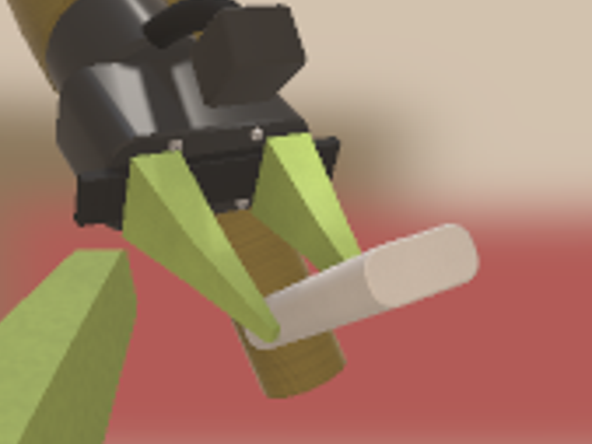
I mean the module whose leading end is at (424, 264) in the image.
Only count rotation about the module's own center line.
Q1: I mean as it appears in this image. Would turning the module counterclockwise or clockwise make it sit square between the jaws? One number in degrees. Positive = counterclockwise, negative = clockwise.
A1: -4.4
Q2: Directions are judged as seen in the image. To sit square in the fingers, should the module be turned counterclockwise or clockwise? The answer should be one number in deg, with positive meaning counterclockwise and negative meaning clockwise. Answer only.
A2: -4.4
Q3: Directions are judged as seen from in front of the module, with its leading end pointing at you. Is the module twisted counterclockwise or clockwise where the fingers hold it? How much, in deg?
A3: counterclockwise, 4.4°
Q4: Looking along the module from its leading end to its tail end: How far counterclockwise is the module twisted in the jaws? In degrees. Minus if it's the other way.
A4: 4.4
